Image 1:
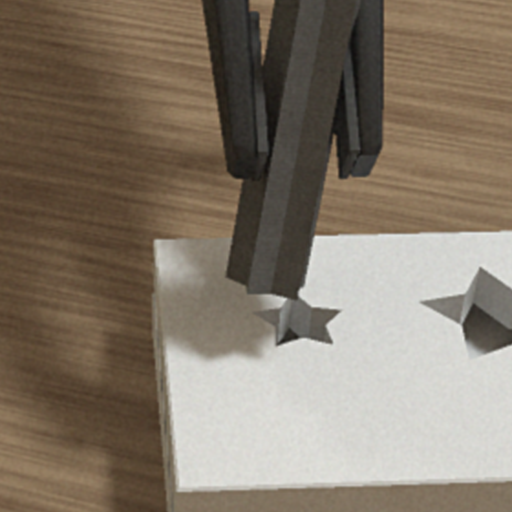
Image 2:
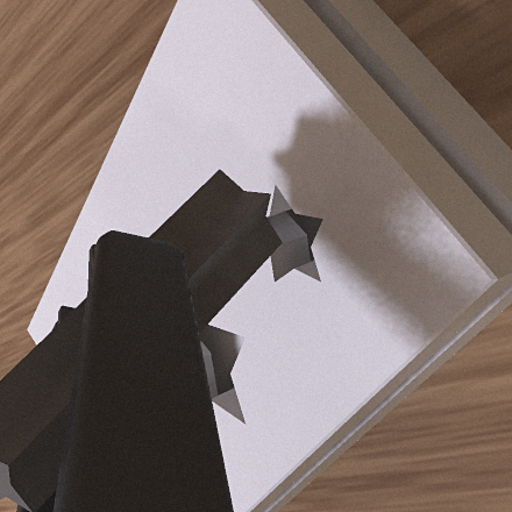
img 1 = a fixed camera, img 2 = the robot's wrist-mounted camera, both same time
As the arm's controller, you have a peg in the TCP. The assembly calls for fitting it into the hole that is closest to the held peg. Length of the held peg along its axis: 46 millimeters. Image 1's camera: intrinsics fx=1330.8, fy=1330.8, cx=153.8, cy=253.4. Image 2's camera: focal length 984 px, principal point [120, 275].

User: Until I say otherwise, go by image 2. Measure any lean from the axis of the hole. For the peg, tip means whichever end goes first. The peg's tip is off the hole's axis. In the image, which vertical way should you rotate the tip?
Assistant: Down

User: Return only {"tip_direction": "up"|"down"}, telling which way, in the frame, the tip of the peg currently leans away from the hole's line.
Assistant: {"tip_direction": "up"}

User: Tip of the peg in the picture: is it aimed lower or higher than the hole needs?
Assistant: higher

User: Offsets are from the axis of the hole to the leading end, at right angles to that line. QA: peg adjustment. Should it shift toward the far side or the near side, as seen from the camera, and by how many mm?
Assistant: Far side, 4 mm

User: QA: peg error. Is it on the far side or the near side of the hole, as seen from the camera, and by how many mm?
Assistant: Near side, 4 mm

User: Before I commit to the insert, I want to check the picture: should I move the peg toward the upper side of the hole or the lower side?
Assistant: Move it toward the lower side in the picture.

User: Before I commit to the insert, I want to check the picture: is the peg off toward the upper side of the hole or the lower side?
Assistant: It's off toward the upper side in the picture.

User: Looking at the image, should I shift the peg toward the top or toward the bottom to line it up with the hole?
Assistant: Shift it toward the bottom of the image.
